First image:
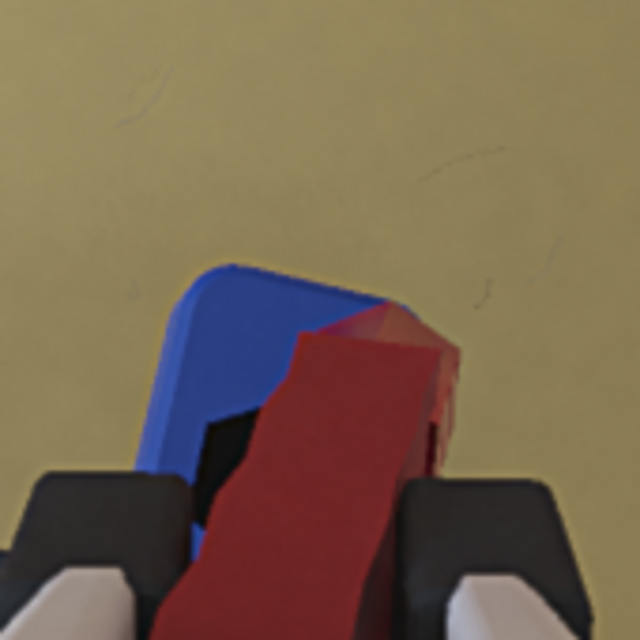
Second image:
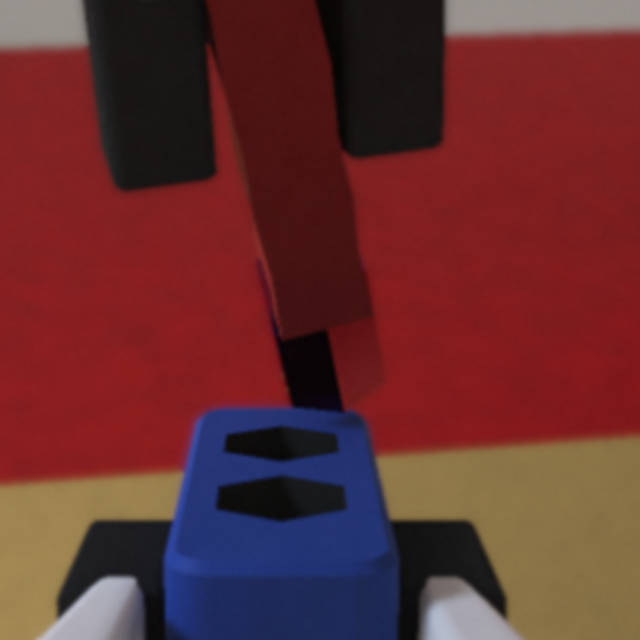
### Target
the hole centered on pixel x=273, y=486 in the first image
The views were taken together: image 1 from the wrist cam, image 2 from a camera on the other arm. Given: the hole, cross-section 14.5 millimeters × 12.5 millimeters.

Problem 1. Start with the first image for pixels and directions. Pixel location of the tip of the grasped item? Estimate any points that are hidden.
(385, 377)
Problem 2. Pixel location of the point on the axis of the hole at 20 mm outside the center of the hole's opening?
(305, 485)
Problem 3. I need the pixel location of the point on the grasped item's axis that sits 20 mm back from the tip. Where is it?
(347, 477)
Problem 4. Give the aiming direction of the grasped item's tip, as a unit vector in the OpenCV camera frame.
[0.15, -0.29, 0.95]
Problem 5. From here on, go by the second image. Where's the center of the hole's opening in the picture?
(281, 443)
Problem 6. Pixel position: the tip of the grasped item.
(333, 379)
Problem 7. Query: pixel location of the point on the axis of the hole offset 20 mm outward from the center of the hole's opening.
(281, 262)
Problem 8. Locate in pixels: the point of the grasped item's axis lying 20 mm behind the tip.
(304, 239)
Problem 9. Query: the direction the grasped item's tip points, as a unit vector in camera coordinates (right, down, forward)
[0.18, 0.75, 0.64]
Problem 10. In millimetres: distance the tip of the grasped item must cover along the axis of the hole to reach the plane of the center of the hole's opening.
4.8 mm
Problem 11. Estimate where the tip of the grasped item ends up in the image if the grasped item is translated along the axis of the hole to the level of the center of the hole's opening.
(333, 419)
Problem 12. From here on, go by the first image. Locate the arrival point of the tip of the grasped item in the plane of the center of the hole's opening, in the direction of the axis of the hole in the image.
(375, 380)
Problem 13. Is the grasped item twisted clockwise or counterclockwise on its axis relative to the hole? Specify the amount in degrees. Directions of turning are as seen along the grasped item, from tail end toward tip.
8 degrees counterclockwise
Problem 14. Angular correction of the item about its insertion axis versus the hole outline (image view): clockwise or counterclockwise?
clockwise
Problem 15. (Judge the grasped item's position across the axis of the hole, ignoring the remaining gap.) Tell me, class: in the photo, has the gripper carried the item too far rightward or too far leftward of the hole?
It has carried it too far rightward.
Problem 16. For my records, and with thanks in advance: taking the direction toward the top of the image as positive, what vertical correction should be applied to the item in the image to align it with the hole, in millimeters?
-8.3 mm
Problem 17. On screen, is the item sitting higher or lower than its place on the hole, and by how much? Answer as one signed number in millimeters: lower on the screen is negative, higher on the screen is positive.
+8.3 mm
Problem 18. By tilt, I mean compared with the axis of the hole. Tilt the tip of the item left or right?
Left
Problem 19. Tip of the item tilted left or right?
Right
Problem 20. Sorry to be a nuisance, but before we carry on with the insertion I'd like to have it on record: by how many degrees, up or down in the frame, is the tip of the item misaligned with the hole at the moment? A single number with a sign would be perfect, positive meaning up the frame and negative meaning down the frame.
+23°
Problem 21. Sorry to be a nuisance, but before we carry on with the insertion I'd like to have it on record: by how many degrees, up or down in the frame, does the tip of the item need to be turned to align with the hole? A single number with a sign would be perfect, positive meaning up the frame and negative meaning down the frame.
-23°
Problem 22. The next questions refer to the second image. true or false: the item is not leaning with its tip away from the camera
false
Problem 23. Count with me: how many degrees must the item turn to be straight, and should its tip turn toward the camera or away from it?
27 degrees, toward the camera.
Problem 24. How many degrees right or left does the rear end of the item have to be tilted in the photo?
10° right.
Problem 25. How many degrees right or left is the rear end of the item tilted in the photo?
10° left.
